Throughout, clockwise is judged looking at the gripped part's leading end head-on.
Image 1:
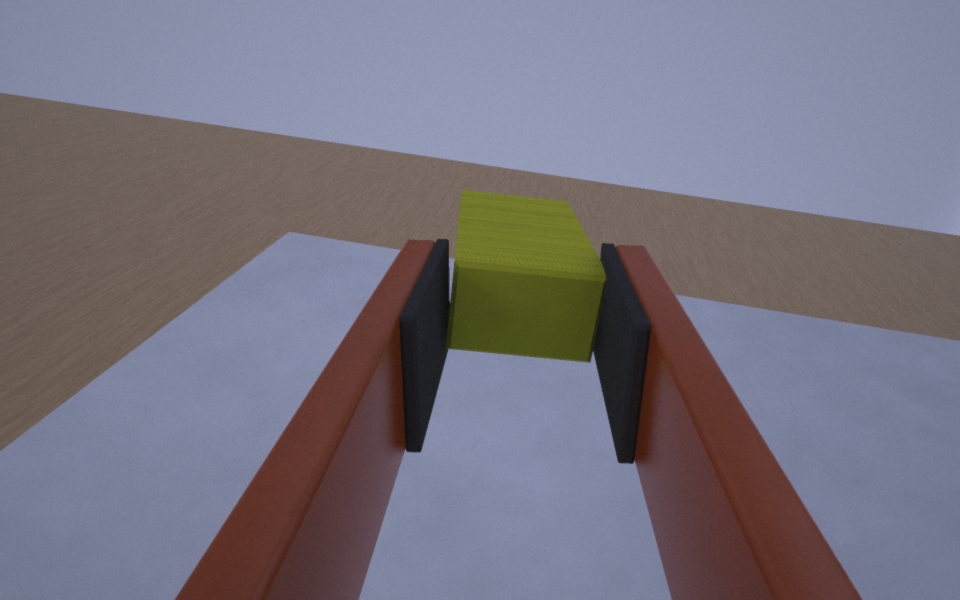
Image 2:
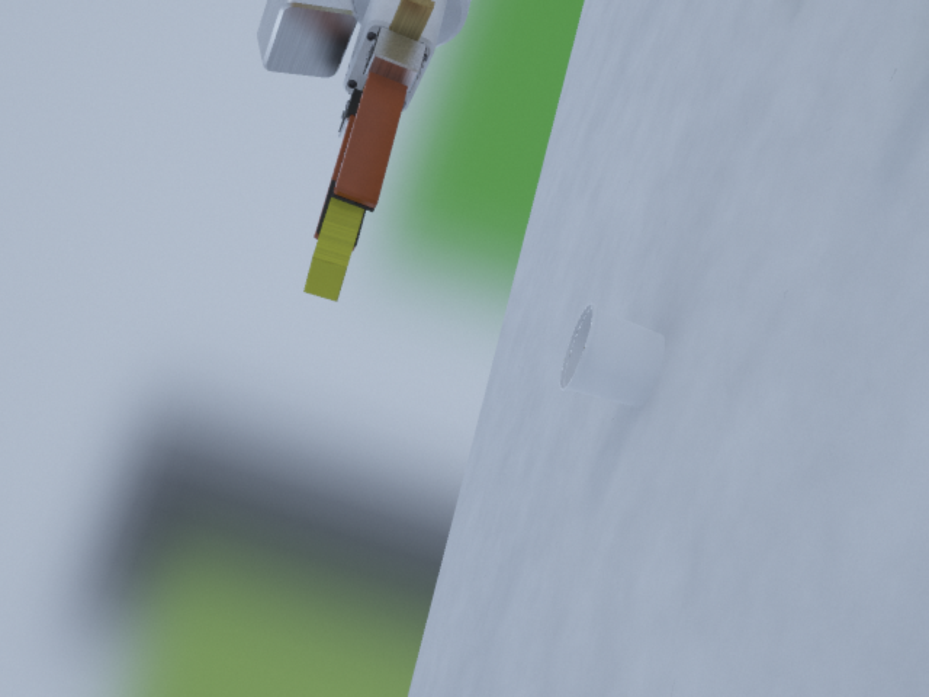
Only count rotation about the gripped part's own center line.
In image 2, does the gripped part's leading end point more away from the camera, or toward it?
Toward
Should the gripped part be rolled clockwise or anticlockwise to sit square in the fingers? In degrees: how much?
Clockwise, 6 degrees
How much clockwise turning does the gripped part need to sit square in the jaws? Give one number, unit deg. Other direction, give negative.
6
